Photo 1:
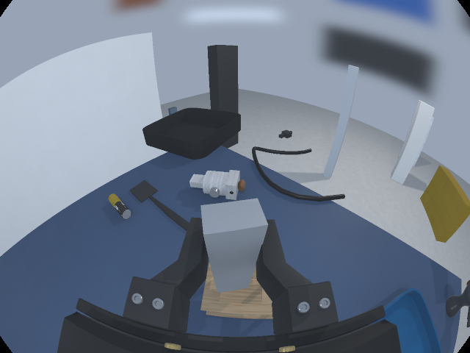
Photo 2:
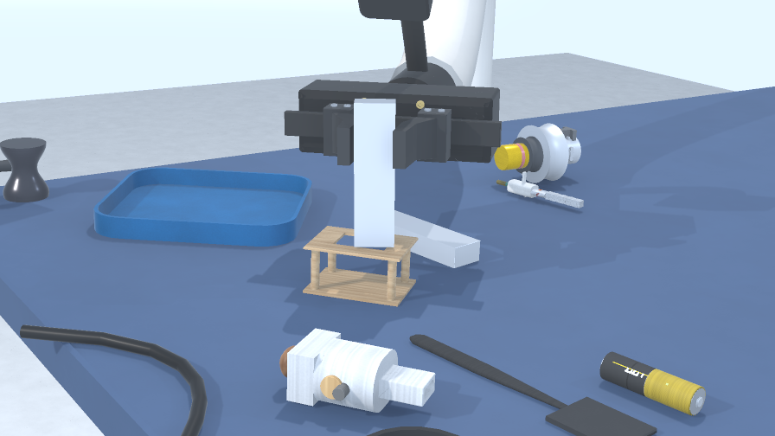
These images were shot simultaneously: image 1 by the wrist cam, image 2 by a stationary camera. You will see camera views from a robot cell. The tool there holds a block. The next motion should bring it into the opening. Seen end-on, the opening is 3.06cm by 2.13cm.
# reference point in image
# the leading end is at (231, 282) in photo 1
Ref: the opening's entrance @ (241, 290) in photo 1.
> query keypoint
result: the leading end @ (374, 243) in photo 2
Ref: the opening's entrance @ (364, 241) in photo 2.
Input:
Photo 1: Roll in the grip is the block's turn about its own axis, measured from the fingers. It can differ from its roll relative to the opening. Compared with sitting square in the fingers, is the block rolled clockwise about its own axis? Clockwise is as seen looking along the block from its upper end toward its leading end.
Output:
No

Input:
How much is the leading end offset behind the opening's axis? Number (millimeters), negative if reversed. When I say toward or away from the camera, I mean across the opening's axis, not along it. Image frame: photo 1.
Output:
5.9

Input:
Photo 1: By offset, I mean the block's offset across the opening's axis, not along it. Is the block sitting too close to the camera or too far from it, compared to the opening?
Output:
Too far

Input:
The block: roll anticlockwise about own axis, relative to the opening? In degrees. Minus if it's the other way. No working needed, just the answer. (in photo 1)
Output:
16.0

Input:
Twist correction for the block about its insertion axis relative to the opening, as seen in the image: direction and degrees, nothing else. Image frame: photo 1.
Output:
clockwise 16.0°

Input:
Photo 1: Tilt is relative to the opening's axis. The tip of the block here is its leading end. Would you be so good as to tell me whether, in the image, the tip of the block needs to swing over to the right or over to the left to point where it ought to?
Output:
It needs to swing 1.9° over to the right.
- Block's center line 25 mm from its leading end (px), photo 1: (231, 271)
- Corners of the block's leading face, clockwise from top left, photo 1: (214, 276), (244, 271), (248, 287), (217, 292)
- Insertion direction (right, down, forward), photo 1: [0.01, 0.79, 0.61]
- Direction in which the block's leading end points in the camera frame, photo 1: [-0.02, 0.78, 0.63]
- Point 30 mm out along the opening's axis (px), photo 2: (365, 191)
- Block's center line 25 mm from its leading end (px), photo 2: (374, 201)
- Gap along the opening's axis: 1.4 mm
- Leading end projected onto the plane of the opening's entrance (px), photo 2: (374, 245)
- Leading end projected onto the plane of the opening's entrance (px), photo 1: (231, 282)

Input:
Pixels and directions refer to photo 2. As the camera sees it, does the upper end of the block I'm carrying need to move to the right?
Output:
Yes

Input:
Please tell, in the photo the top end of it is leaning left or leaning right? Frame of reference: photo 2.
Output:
left
